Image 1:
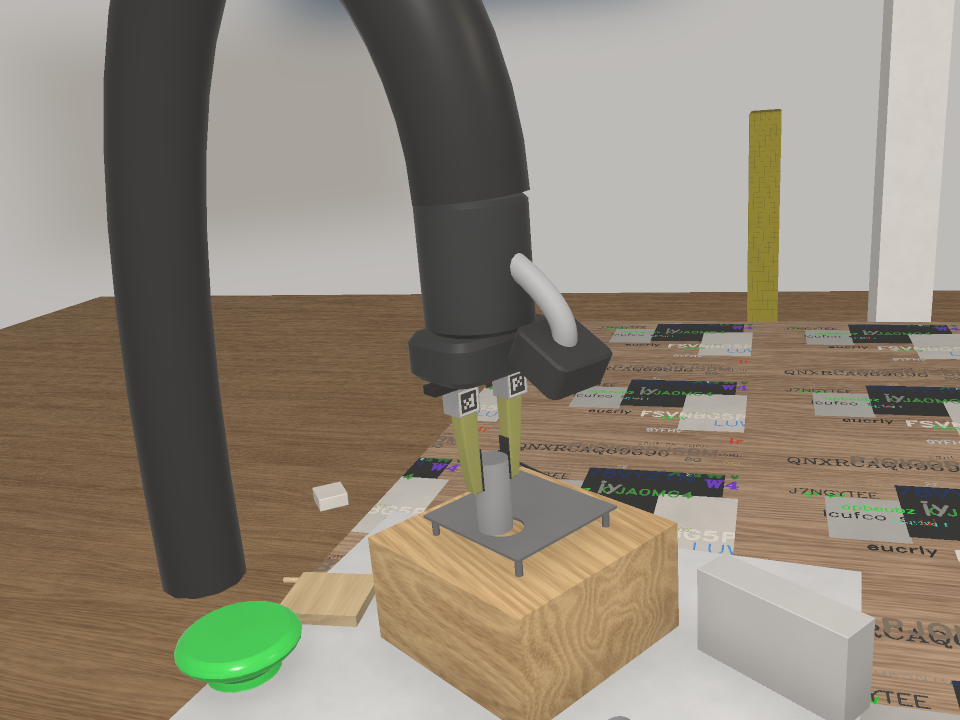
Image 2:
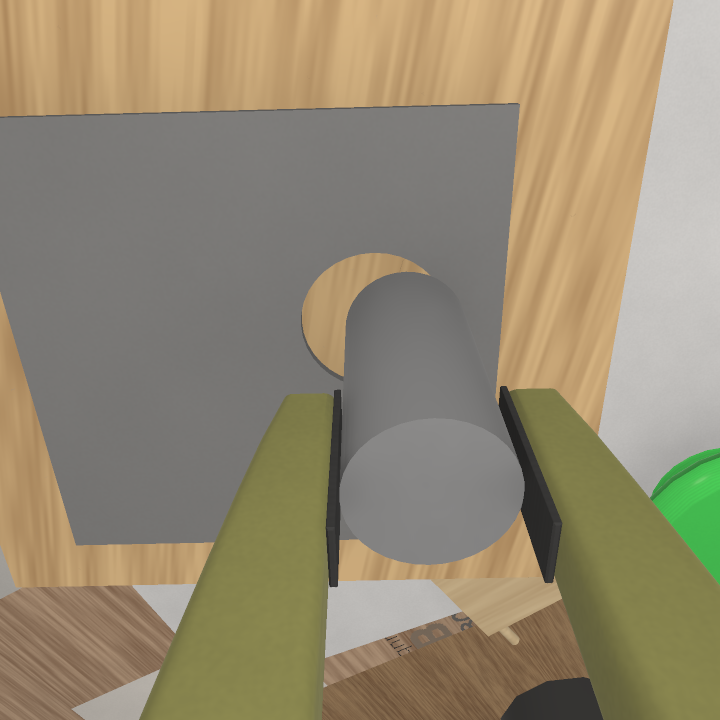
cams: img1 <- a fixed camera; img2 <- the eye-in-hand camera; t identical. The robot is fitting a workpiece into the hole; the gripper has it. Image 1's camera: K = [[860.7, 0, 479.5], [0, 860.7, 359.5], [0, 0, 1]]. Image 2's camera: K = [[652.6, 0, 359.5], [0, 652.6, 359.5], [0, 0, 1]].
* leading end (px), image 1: [495, 527]
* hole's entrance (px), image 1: [502, 526]
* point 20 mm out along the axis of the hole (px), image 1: [500, 498]
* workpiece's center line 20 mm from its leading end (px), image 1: [493, 498]
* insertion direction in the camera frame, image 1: [0.08, 0.95, 0.29]
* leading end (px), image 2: [405, 328]
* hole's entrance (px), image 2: [374, 323]
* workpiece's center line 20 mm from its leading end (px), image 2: [413, 381]
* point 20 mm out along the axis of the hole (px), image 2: [377, 374]
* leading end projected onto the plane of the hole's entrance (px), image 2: [404, 325]
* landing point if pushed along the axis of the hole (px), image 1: [496, 529]
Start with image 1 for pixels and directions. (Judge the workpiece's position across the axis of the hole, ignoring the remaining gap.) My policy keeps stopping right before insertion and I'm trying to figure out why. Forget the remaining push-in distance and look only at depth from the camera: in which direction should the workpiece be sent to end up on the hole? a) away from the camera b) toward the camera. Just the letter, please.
a
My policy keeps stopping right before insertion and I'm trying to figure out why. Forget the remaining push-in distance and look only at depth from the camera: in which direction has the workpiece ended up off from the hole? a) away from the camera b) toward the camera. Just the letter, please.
b
